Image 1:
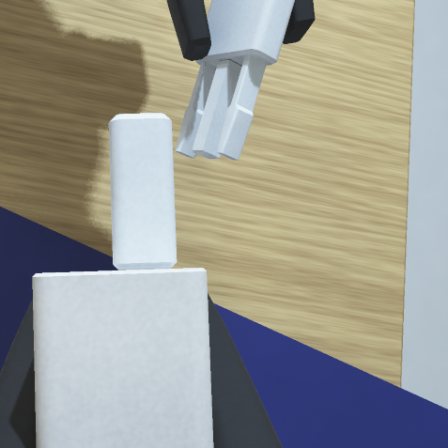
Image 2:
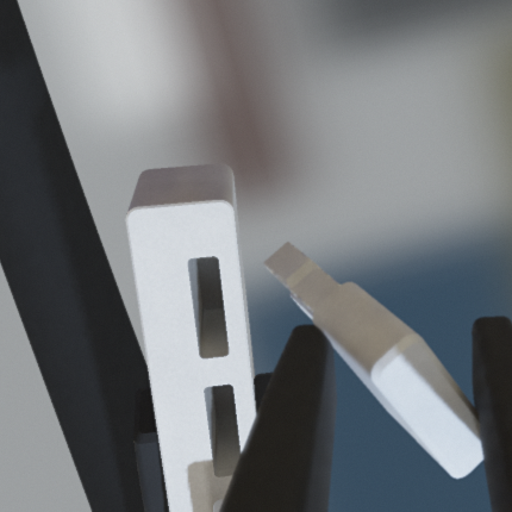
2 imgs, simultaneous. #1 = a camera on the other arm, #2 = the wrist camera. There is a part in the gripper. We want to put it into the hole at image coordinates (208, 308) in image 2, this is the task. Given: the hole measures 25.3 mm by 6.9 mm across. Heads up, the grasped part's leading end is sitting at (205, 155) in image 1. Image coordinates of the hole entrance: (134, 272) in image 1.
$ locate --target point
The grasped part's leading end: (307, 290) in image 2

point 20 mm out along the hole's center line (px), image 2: (206, 349)
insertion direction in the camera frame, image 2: [-0.19, -0.34, 0.92]
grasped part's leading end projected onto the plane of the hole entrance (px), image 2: (296, 233)
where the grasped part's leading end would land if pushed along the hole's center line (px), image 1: (209, 270)
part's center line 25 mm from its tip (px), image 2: (365, 343)

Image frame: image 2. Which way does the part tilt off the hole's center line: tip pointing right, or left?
left

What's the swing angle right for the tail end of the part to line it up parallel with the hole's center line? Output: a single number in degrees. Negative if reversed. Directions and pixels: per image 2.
-19

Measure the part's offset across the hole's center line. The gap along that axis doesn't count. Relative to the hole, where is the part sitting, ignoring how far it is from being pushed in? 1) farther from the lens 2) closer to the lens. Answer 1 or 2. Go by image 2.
2
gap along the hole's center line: 31.9 mm
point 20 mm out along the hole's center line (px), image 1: (131, 193)

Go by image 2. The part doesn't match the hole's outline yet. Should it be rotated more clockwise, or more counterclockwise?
It should be rotated more clockwise.

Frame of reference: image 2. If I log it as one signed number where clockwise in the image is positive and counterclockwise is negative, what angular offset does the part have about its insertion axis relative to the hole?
-31°

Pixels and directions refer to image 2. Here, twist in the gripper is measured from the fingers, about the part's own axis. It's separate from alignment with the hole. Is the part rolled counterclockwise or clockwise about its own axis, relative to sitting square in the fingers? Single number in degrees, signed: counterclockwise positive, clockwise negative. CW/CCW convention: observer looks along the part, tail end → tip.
+31
